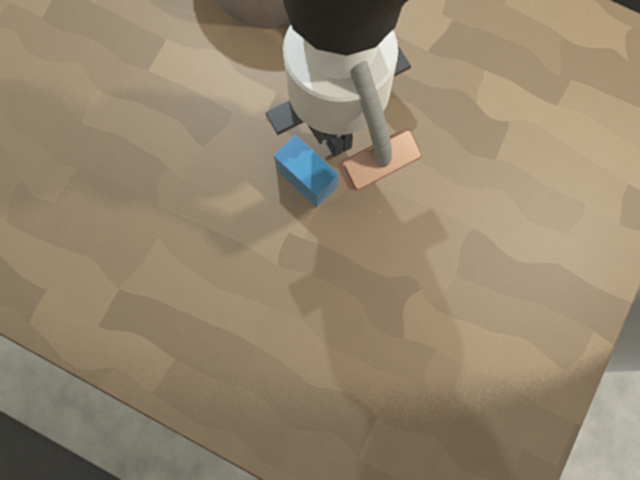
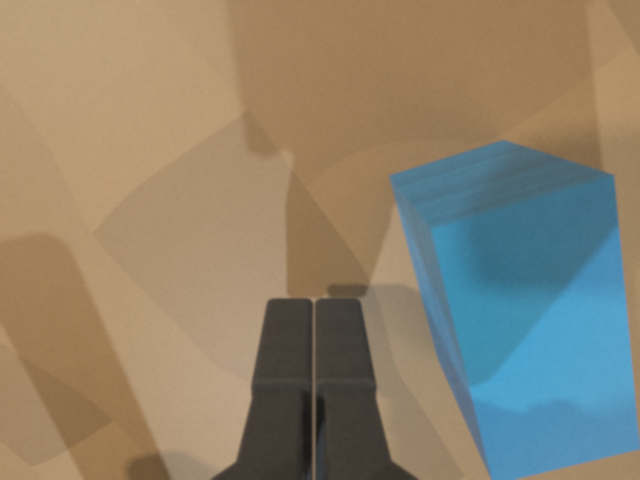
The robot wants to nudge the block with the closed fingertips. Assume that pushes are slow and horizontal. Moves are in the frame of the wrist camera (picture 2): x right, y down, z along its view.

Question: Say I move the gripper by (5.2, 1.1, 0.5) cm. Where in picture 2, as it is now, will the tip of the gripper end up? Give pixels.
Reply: (528, 386)

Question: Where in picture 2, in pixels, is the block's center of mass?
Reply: (499, 295)

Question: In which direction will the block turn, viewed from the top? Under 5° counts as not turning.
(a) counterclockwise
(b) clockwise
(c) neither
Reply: a
